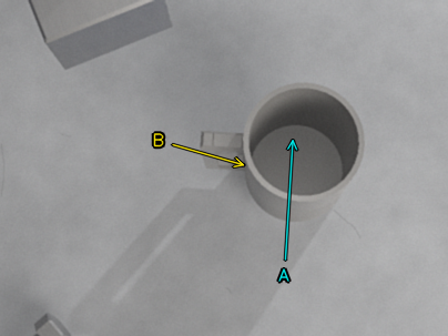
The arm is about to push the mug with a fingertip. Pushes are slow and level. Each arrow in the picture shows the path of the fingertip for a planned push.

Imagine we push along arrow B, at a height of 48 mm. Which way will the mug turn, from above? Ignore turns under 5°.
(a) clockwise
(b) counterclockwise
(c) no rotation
b
